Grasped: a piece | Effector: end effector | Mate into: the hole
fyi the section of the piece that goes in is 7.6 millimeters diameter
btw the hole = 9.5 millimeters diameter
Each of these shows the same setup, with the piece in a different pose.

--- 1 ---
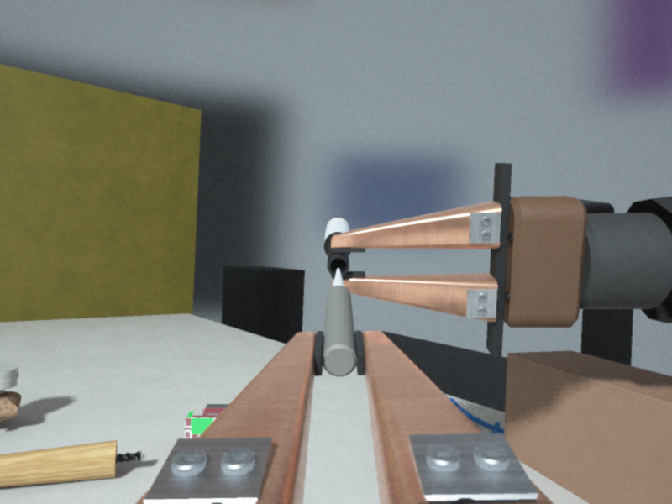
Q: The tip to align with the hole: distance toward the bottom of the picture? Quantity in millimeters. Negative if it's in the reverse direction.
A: 0

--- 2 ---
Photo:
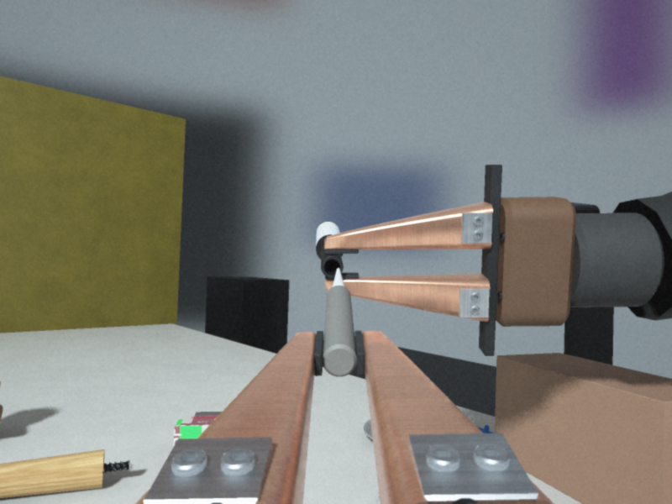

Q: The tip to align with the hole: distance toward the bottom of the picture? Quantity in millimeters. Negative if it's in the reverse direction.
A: 0

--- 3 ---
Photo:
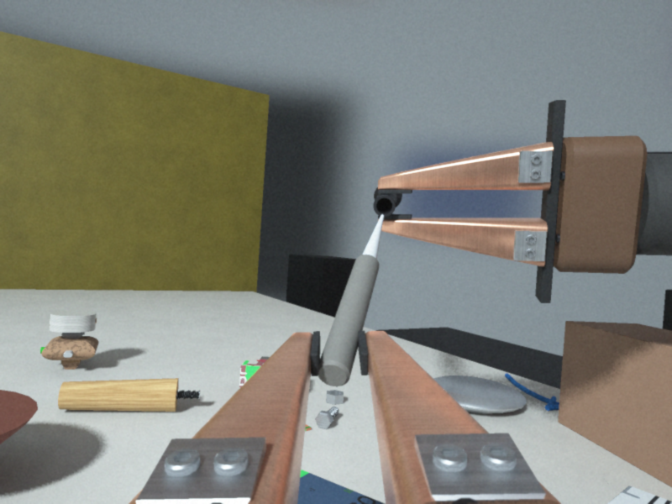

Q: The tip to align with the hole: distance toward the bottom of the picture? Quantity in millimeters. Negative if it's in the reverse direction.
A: -2

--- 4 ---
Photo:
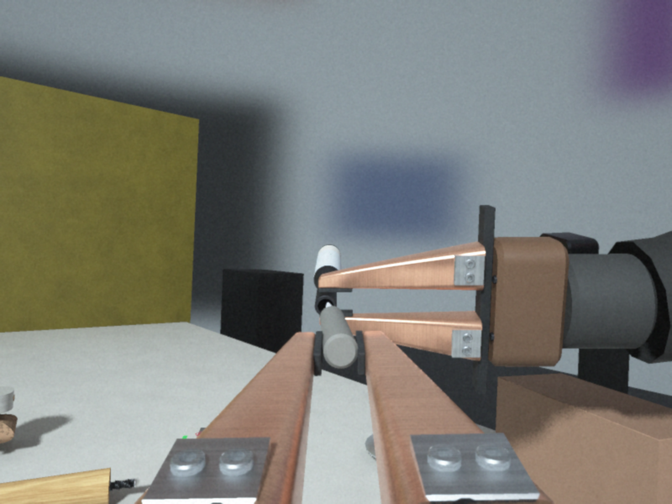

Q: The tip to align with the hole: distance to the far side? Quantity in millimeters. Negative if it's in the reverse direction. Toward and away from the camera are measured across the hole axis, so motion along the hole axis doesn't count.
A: 5

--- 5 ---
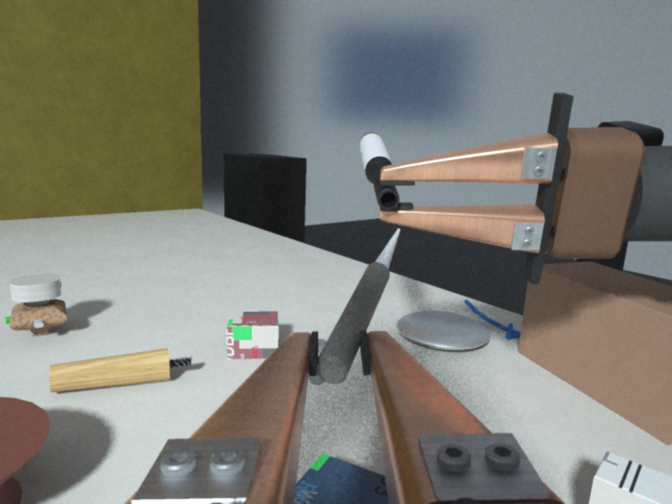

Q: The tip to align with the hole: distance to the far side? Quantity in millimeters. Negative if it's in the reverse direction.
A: -8

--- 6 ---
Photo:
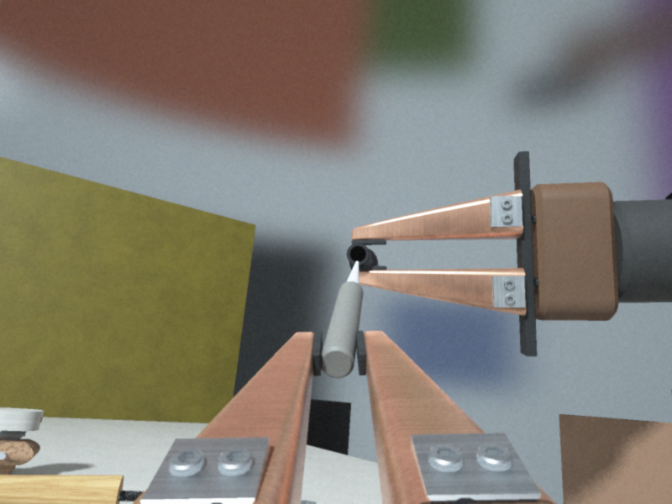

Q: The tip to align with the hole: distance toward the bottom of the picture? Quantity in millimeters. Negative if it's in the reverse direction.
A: -6

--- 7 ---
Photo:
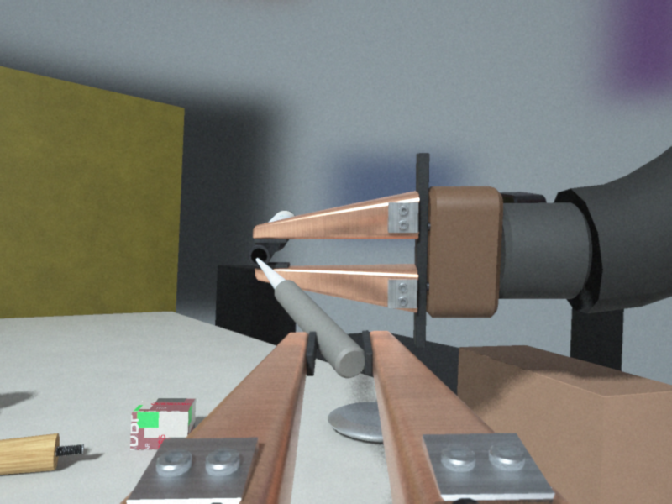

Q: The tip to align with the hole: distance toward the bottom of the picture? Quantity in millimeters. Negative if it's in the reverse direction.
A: 2

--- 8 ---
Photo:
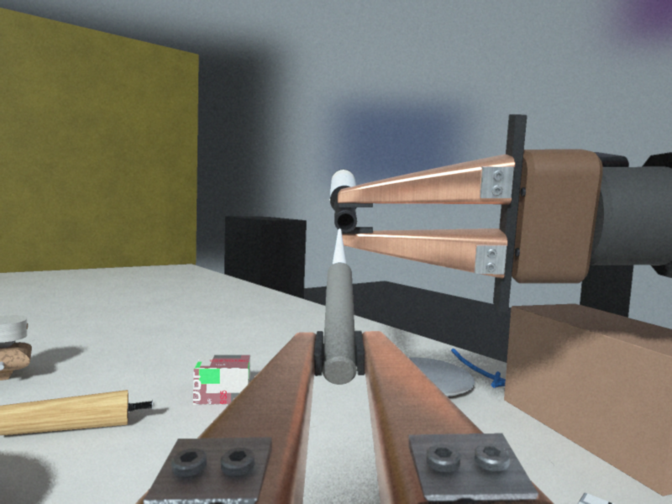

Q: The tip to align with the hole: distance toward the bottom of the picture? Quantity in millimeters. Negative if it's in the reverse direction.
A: -2
